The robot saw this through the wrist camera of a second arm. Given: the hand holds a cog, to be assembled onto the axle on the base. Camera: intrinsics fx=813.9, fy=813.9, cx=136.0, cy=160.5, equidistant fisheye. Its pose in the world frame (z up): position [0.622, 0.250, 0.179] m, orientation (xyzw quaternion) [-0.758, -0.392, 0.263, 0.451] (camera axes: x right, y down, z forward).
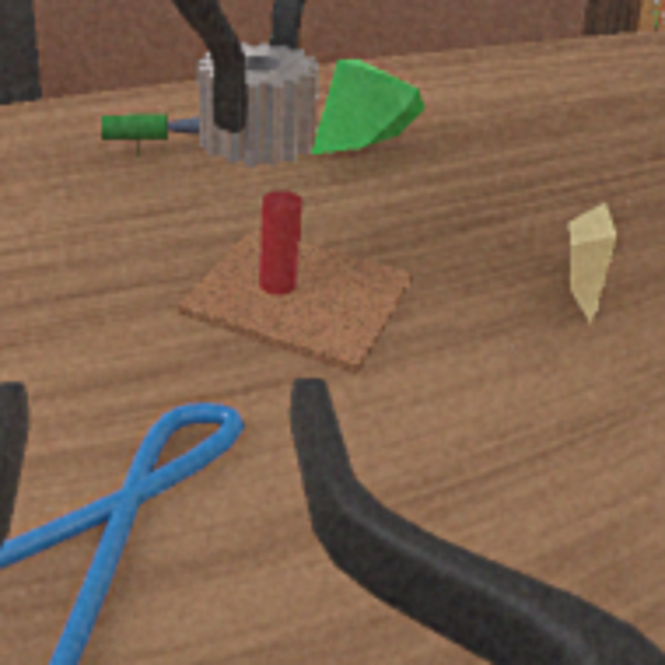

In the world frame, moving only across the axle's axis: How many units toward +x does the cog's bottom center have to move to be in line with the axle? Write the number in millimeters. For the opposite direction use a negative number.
8.5
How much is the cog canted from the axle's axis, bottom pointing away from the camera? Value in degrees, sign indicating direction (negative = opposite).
0
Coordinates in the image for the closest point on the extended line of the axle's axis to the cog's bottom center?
(284, 147)
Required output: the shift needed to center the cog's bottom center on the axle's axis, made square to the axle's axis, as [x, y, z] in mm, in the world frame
[8.5, 3.1, 0.0]
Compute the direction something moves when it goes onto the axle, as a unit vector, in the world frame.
[0.00, 0.00, -1.00]
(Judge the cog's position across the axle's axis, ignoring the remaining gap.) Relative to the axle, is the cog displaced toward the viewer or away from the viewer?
Away from the viewer
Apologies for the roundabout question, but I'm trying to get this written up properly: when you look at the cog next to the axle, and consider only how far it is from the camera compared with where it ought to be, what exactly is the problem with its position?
It's too far from the camera
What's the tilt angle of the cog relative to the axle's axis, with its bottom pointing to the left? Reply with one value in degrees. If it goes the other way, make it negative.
0
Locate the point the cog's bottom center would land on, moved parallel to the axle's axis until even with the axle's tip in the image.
(255, 192)
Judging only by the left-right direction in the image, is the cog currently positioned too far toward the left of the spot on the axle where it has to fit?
Yes
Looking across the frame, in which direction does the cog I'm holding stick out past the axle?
To the left.
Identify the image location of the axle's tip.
(282, 200)
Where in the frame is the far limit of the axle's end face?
(282, 190)
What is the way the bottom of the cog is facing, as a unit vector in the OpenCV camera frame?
[0.05, 0.89, 0.46]
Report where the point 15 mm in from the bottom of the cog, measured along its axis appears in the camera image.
(258, 92)
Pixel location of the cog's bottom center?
(257, 140)
